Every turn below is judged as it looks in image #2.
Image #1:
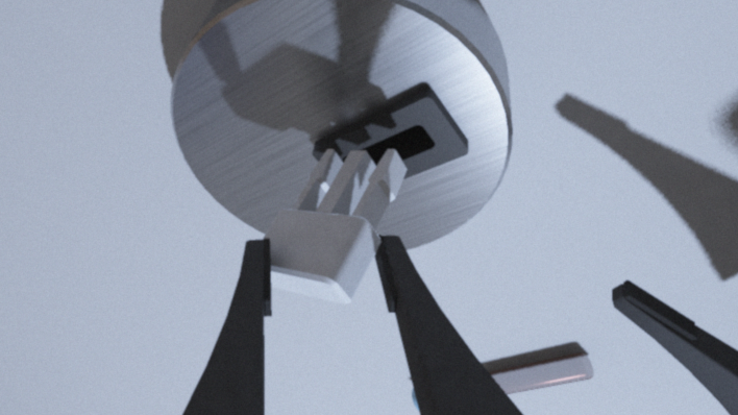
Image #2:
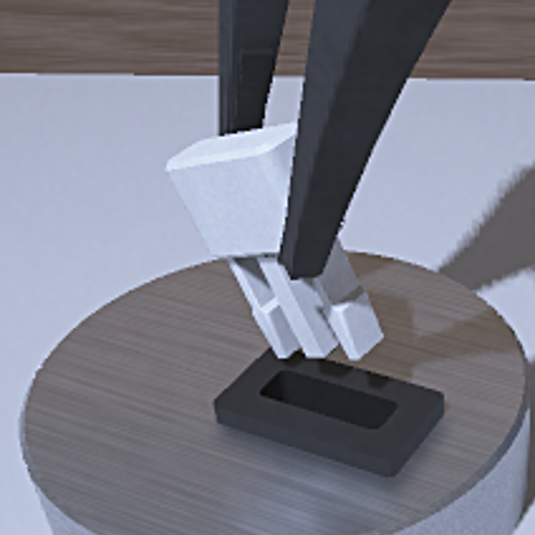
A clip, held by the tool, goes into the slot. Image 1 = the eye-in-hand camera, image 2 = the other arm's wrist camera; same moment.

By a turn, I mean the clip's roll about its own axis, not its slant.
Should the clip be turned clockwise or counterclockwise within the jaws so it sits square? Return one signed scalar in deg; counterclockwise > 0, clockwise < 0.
-36
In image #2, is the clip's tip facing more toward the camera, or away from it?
Away
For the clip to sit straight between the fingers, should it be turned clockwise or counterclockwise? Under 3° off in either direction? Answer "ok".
Clockwise
